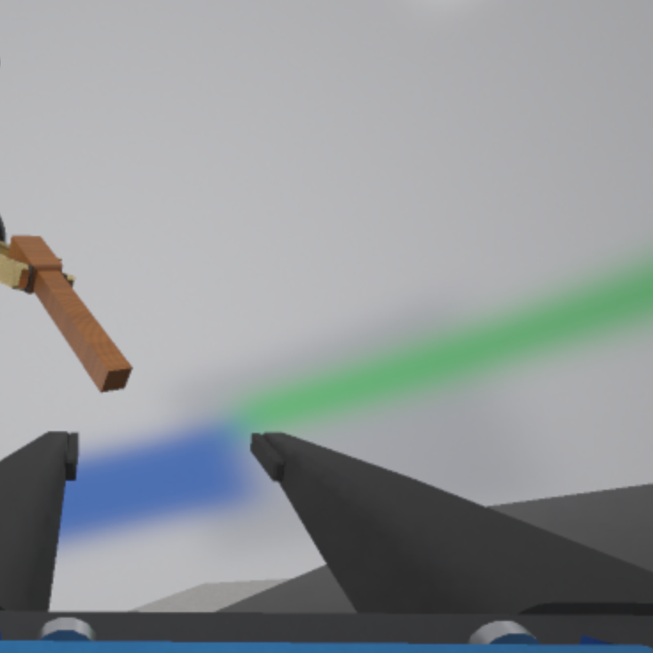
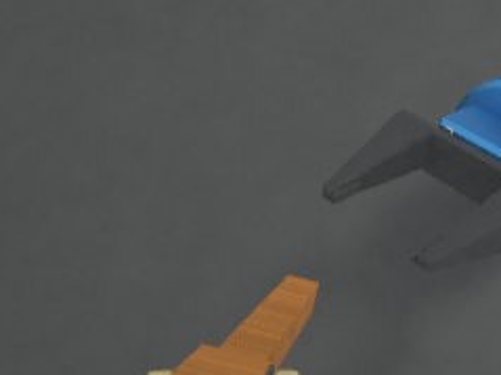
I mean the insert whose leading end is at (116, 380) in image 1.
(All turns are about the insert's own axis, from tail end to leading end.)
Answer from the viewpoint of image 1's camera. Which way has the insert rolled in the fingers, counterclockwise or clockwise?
Counterclockwise

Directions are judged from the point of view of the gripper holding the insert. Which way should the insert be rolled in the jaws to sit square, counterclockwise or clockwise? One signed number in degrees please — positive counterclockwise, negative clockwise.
14.4

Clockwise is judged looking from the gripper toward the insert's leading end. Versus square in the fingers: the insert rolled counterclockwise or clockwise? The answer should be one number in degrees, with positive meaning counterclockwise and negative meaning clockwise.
-14.4
